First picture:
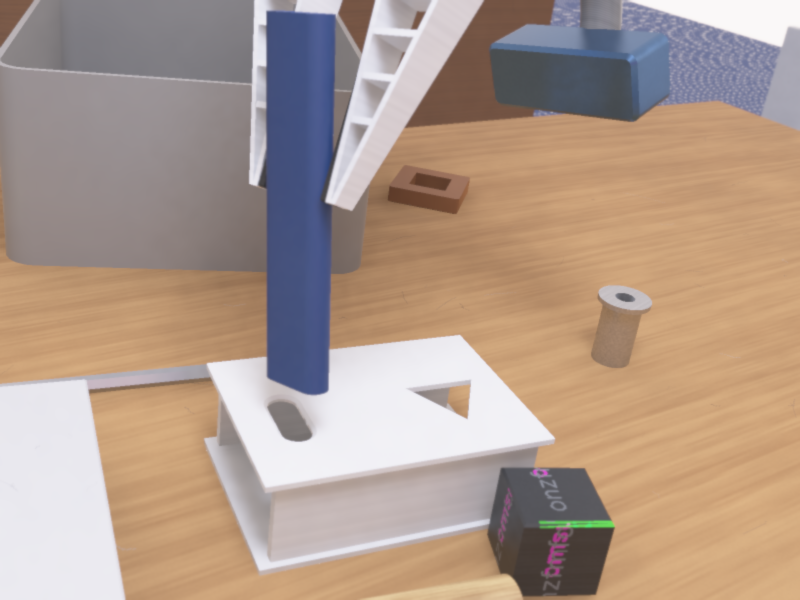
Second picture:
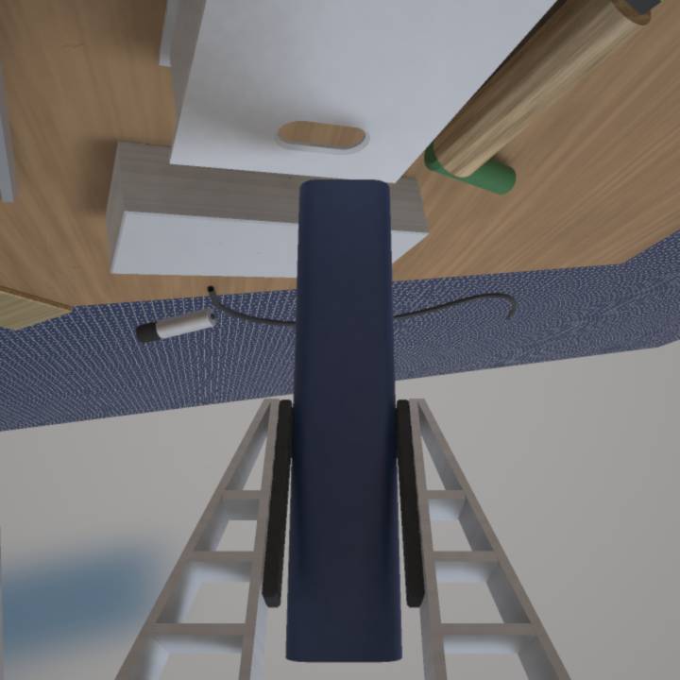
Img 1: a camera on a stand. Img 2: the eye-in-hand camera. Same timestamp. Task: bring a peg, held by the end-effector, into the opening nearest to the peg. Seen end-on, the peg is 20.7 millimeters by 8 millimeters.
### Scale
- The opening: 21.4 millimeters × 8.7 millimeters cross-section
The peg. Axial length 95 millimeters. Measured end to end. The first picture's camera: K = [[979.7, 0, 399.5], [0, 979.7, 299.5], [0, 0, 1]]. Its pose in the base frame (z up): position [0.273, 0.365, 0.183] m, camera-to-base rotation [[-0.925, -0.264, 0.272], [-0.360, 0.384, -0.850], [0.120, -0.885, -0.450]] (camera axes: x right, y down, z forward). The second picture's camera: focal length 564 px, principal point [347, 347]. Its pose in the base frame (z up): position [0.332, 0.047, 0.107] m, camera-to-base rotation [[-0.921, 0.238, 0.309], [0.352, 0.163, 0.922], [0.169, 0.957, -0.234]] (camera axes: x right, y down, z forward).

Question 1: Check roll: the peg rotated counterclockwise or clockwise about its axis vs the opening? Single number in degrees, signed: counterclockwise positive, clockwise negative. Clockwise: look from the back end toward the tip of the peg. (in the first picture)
24

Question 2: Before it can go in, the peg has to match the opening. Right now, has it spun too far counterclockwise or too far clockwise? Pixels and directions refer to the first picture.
counterclockwise

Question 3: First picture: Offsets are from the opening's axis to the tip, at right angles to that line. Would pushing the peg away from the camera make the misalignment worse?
No

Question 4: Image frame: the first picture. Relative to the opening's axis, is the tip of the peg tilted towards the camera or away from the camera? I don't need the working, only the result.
towards

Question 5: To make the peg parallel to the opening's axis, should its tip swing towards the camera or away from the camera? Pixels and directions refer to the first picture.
away

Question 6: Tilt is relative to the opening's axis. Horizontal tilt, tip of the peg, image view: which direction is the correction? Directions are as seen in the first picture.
Left

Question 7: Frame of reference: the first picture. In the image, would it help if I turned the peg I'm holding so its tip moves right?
No
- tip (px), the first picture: [297, 382]
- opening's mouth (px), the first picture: [289, 417]
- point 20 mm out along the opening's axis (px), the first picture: [294, 355]
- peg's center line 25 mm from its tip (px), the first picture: [298, 293]
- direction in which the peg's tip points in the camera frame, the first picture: [-0.04, 0.95, 0.30]
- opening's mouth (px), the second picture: [323, 138]
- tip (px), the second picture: [344, 189]
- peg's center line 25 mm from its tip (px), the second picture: [344, 290]
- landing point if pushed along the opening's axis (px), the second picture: [335, 139]
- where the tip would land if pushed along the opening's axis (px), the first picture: [293, 423]
